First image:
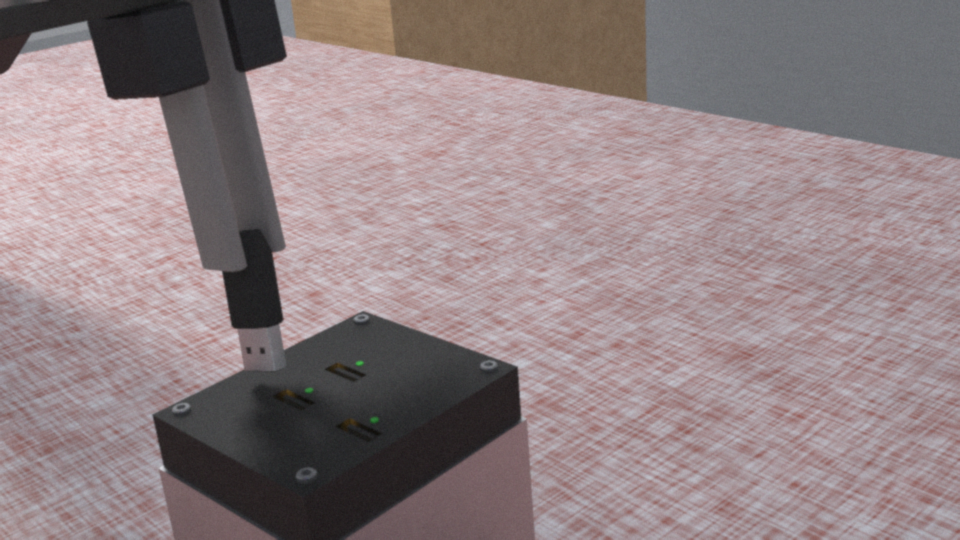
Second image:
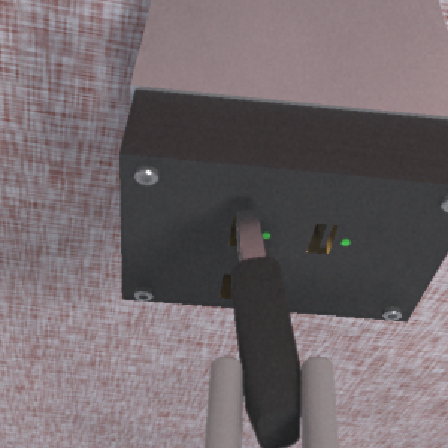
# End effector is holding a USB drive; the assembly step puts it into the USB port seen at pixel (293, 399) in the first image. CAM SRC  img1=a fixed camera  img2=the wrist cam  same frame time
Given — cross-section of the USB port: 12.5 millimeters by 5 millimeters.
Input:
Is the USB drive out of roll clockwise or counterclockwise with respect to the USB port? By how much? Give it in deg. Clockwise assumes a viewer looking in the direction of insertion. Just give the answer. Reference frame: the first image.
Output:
8° counterclockwise

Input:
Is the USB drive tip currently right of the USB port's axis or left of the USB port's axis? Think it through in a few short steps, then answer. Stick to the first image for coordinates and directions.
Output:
Leading end at (265, 369), USB port at (293, 399)
Gap along the axis ≈ 5.5 mm
Pushed straight in, it lands at (268, 387)
Its miss has a component of 22.4 px left
Scale that way ≈ 3.87 px/mm
Offset = 22.4 / 3.87 = 5.8 mm
=> left

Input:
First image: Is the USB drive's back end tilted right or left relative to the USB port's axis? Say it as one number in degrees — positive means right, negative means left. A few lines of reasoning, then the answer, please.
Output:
Leading end at (265, 369)
30 mm back along its center line: (246, 257)
If it were straight, that would be at (247, 265)
The difference has a component of 0.5 px left
At about 3.97 px/mm, that's 0.5 / 3.97 = 0.1 mm
Its back end leans asin(0.1 / 30) = 0° that way
=> 0

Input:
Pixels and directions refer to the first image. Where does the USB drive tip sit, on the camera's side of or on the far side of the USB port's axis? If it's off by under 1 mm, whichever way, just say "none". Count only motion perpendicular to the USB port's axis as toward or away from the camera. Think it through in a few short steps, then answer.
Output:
The first image: leading end at (265, 369), USB port at (293, 399)
The second image: leading end at (247, 230), USB port at (242, 232)
Let g be the gap along the axis, d the offset away from the first image's camera, and s the offset to the right in the first image
s ≈ -5.8 mm
In the first image it looks 9.1 mm out along the axis: 0.88 g + 0.48 d + 0.01 s = 9.1
In the second image it looks -0.4 mm out along the axis: 0.88 g - 0.38 d + 0.3 s = -0.4
Solving: g = 5.4 mm, d = 9.1 mm
=> far side

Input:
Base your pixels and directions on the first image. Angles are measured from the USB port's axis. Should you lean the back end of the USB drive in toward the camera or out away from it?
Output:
toward

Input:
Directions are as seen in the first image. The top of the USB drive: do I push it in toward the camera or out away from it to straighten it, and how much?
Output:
In toward the camera, 16 degrees

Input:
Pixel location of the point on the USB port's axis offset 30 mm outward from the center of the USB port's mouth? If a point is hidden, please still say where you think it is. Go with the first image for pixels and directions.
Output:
(276, 295)

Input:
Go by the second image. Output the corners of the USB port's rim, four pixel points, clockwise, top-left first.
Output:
(233, 216), (256, 218), (250, 247), (228, 246)

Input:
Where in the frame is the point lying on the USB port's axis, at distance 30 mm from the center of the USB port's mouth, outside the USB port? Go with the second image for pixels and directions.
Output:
(233, 390)

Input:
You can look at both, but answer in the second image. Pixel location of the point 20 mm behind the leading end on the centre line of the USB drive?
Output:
(262, 323)

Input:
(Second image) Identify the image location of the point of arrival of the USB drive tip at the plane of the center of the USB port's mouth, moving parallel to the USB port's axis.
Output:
(248, 205)

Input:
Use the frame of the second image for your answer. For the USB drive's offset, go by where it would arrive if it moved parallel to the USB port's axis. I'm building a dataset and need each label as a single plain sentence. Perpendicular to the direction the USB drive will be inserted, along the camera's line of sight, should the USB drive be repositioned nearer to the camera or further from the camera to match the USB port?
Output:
It should be repositioned further from the camera.
